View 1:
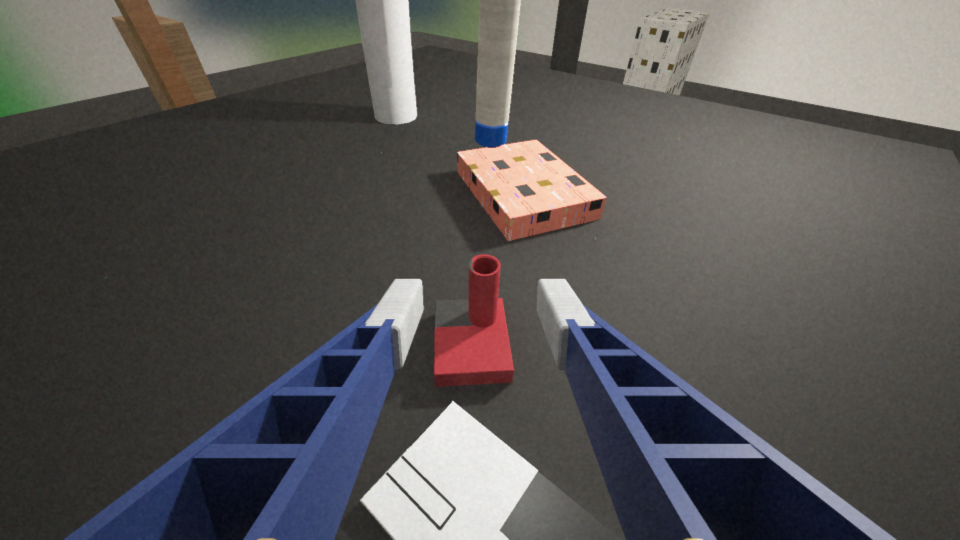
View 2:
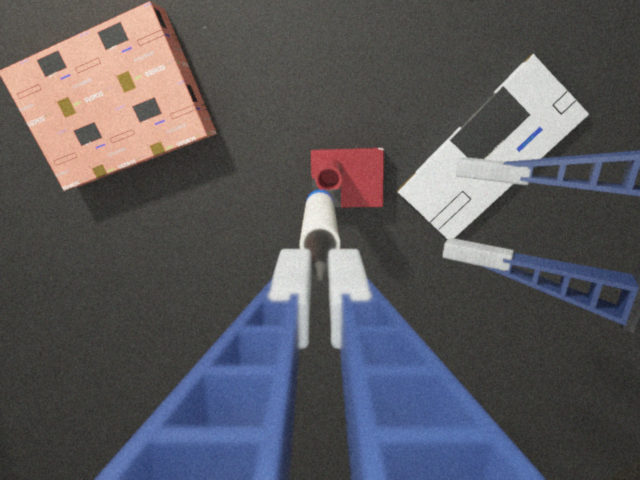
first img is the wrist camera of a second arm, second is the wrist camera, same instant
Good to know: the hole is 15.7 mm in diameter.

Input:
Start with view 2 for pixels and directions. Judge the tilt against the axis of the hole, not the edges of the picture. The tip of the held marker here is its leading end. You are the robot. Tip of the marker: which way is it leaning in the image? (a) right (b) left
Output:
b
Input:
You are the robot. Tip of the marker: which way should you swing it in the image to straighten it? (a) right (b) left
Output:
a
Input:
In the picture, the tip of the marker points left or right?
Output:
left
